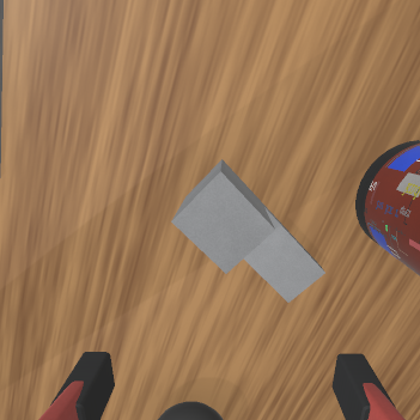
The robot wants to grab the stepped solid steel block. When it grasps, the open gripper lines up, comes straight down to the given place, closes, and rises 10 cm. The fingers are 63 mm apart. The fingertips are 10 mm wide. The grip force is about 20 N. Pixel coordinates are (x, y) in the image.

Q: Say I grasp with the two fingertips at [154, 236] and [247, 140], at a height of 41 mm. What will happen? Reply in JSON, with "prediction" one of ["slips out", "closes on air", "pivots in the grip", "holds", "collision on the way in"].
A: {"prediction": "holds"}
